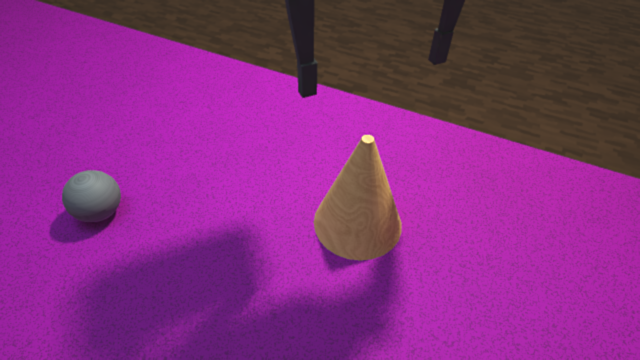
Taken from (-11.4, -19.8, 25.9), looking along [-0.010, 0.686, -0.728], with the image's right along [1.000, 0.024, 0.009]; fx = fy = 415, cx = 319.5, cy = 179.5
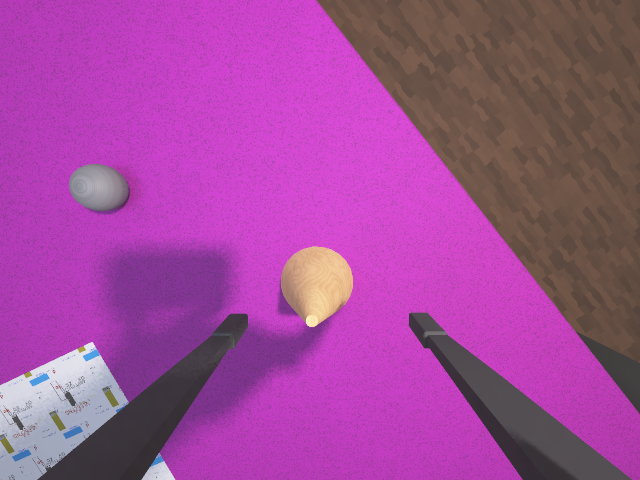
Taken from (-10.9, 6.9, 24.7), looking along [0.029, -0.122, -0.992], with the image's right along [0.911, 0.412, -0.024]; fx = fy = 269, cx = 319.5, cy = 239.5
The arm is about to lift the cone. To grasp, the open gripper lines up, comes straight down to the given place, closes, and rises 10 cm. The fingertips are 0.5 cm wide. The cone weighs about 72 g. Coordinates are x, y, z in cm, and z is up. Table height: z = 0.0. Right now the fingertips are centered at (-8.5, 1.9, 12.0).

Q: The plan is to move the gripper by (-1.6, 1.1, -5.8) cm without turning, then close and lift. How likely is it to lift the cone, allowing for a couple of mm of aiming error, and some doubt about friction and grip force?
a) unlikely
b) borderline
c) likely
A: a

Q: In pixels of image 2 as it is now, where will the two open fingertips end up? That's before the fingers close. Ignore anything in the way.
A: (257, 263) and (369, 262)

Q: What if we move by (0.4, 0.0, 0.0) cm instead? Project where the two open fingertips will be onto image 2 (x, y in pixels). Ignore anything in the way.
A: (256, 323) and (416, 323)

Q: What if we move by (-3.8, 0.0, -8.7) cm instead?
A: (236, 257) and (333, 255)
